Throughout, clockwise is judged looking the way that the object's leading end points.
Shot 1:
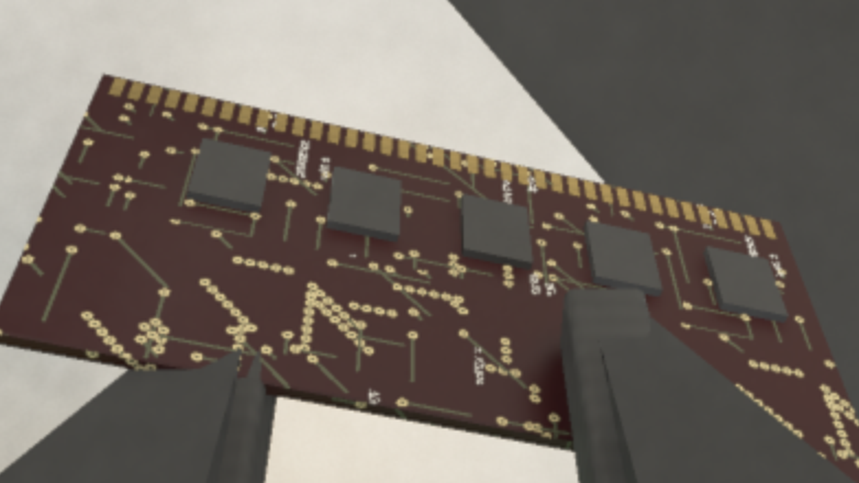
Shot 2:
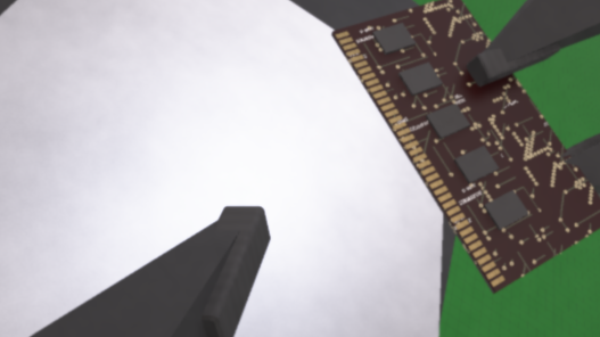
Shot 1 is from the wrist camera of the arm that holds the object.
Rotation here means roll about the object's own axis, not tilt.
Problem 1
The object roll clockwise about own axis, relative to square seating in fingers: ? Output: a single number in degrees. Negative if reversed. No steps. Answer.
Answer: +14
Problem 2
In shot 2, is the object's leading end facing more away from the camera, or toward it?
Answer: toward
